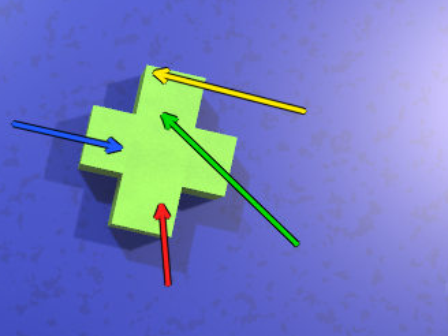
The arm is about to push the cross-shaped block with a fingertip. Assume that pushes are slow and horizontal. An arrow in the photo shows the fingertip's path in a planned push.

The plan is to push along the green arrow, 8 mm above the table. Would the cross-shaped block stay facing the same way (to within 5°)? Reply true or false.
false
